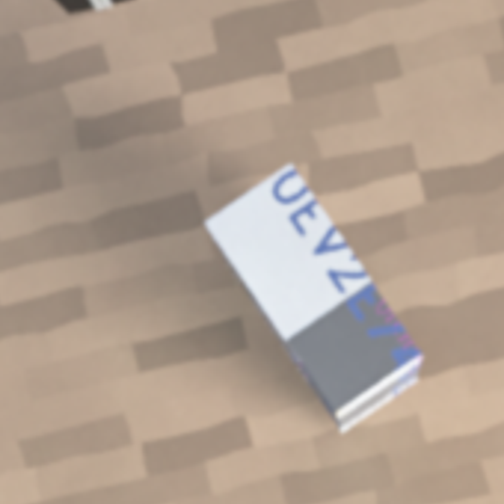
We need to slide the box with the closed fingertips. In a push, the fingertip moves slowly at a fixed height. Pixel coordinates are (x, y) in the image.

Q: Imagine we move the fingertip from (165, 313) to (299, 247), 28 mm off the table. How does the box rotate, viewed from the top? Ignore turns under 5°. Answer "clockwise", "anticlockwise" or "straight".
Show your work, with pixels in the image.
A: In the image, it goes mostly right.
The center of mass is at (318, 307). Projected to the push's height, it's at (317, 303).
The push's line passes above the center of mass.
Pushing right, above the center of mass, turns it clockwise.
Answer: clockwise
